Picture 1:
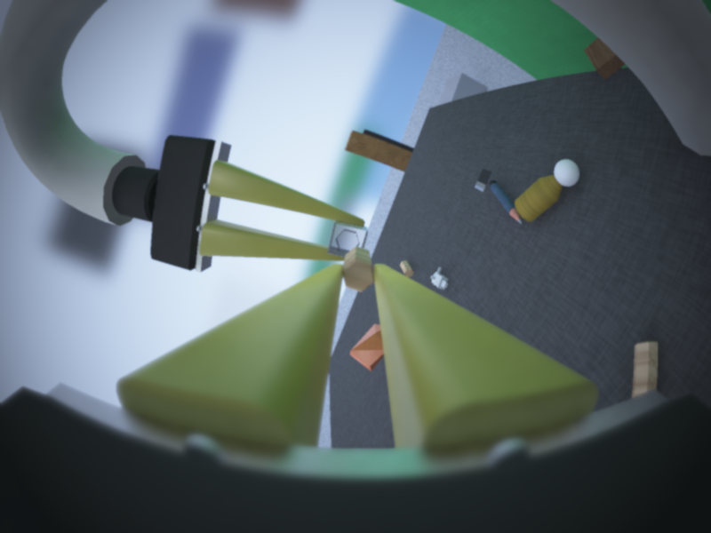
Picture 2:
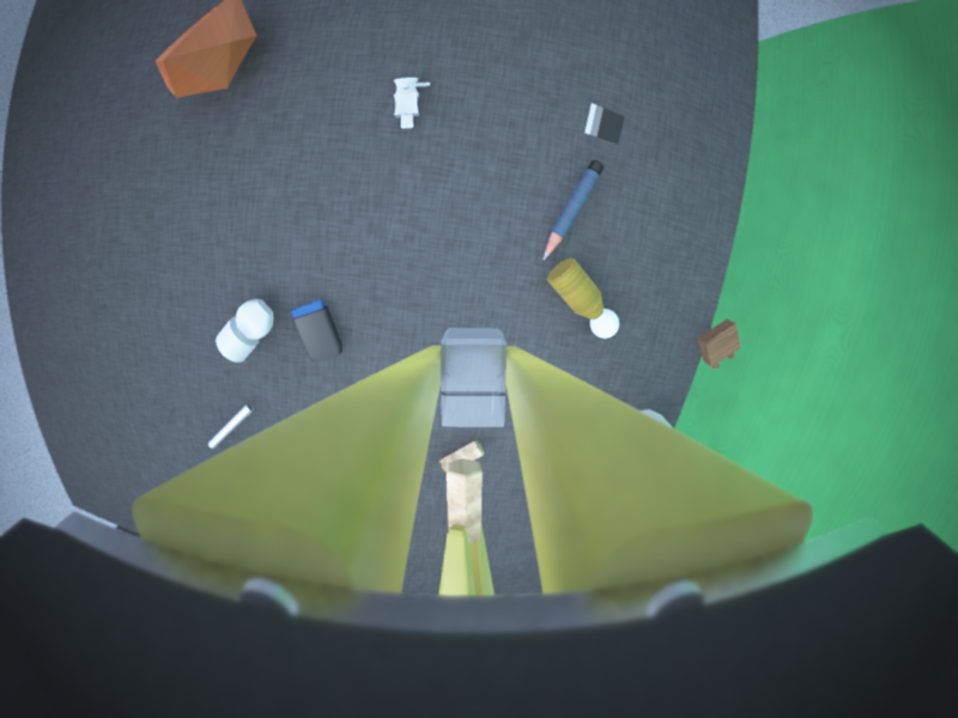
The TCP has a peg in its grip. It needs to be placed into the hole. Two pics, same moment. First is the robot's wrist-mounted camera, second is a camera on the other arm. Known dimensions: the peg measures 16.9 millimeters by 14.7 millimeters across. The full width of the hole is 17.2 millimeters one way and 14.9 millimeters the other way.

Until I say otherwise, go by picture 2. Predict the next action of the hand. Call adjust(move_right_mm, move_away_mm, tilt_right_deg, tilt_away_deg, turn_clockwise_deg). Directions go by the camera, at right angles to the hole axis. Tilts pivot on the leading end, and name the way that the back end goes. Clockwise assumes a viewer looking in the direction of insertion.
adjust(3.7, -9.1, 0, 0, -5)
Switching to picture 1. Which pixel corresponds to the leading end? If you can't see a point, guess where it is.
(358, 259)
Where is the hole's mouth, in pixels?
(347, 242)
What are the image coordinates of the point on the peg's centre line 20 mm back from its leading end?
(358, 266)
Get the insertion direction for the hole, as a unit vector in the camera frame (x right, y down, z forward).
[0.01, -0.24, 0.97]
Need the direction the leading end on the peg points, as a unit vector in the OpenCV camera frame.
[0.01, -0.24, 0.97]
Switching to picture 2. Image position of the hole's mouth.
(473, 414)
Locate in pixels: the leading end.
(463, 466)
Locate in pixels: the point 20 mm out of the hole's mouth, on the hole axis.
(472, 460)
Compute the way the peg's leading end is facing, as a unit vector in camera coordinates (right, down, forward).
[0.01, -0.97, -0.24]
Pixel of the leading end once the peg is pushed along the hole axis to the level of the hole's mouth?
(463, 405)
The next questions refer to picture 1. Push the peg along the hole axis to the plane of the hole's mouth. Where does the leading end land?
(358, 250)
